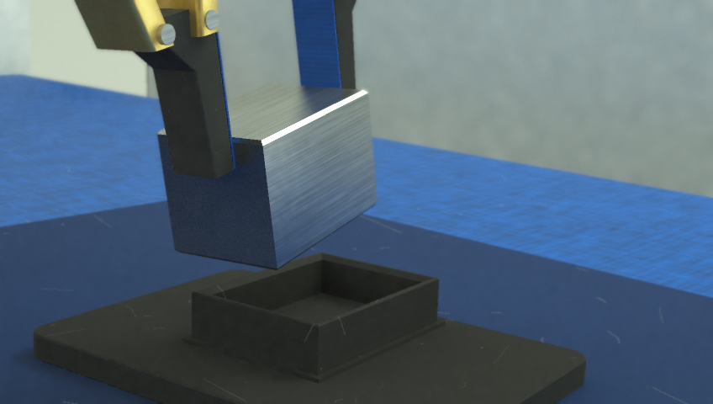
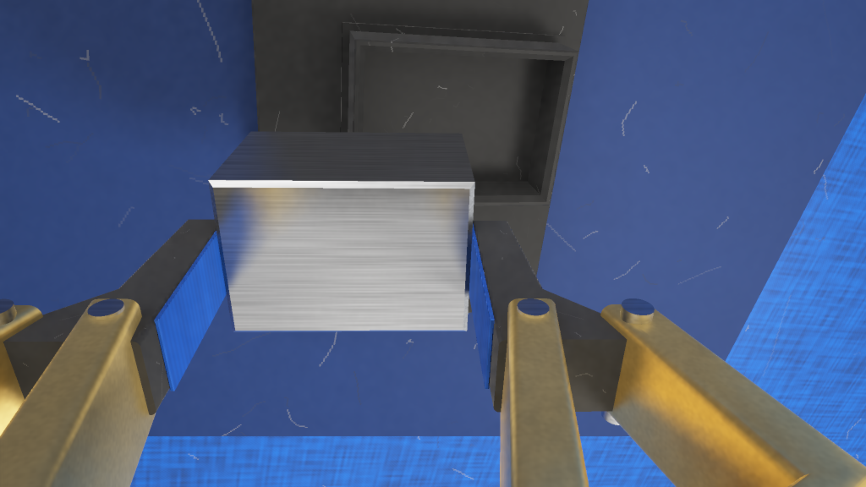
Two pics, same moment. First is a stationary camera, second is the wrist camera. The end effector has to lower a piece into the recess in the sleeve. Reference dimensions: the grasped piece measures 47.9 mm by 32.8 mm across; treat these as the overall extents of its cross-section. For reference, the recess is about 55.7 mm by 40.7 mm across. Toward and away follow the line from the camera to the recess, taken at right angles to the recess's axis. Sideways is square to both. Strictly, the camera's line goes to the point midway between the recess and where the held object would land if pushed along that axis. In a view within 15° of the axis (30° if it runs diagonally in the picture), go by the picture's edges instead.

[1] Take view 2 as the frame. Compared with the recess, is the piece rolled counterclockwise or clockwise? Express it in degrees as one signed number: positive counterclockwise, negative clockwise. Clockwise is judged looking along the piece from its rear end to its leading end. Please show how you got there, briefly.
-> Across its leading end, its midline runs from [263, 197] to [454, 198]
Matched to the recess, that would run from [263, 191] to [454, 203]
So it's rolled about 4° counterclockwise
Final answer: 4

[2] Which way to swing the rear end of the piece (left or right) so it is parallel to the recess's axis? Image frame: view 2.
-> Right

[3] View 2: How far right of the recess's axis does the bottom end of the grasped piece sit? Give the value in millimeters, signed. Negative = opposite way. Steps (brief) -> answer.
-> Leading end at [359, 197], recess at [462, 131]
Gap along the axis ≈ 24.3 mm
Pushed straight in, it lands at [350, 163]
Its miss has a component of 113.5 px left
Scale that way ≈ 3.58 px/mm
Offset = 113.5 / 3.58 = 31.7 mm
Final answer: -31.7

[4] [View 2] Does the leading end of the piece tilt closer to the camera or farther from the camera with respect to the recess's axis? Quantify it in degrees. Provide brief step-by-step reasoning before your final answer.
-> Leading end at [359, 197]
30 mm back along its center line: [348, 255]
If it were straight, that would be at [376, 257]
The difference has a component of 14.2 px closer to the camera
At about 4.49 px/mm, that's 14.2 / 4.49 = 3.2 mm
Its rear end leans asin(3.2 / 30) = 6° that way, so its leading end points farther from the camera
Final answer: 6° farther
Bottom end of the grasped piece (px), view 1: [280, 228]
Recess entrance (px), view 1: [319, 284]
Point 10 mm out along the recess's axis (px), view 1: [320, 252]
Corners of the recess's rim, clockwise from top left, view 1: [206, 291], [322, 254], [426, 278], [316, 320]
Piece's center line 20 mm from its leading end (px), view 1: [271, 158]
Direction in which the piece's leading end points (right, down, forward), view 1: [0.08, 0.93, 0.35]
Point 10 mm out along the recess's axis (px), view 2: [472, 142]
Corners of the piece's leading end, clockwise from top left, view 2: [256, 134], [457, 136], [452, 254], [270, 254]
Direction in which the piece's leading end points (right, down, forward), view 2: [-0.03, -0.45, 0.89]
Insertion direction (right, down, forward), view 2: [-0.21, -0.46, 0.86]
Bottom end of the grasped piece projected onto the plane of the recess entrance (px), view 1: [278, 315]
